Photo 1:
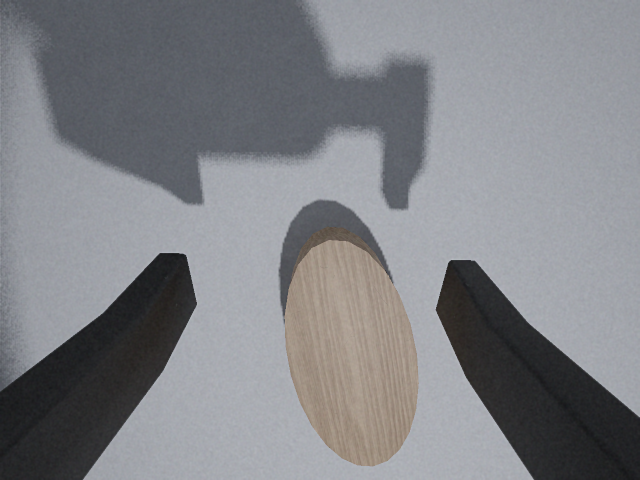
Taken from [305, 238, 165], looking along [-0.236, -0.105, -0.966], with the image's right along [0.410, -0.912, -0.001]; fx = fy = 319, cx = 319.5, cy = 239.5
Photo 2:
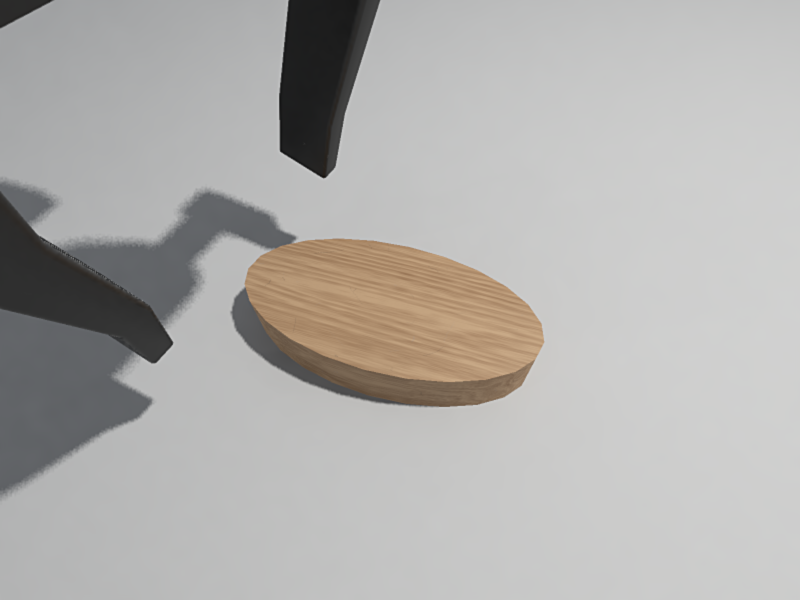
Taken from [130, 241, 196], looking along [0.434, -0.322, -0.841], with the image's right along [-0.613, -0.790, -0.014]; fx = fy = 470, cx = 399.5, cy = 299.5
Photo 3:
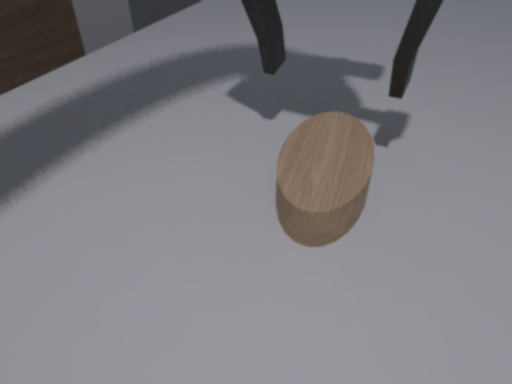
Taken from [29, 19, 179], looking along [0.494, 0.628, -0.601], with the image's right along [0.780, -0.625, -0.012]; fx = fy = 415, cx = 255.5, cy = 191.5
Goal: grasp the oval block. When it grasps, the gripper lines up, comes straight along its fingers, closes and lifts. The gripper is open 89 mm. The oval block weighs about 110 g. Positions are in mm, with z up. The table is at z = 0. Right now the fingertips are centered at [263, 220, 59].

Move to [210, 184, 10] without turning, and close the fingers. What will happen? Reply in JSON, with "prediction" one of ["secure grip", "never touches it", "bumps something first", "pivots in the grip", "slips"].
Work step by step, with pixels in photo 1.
Open fingertips: [258, 354] and [418, 358]
Their height above the table: 10 mm
Way in: clear.
The fingers overlap it by 21 mm from their tips.
Width at the pads: 65 mm
Once gripped, the pads press on it head-on.
Weight: about 110 g
Center of mass: [350, 348]
The pads can hold that.
Answer: {"prediction": "secure grip"}

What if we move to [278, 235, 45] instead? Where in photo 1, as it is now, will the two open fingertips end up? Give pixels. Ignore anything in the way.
[182, 218] and [414, 224]

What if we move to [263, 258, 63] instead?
[79, 242] and [346, 248]
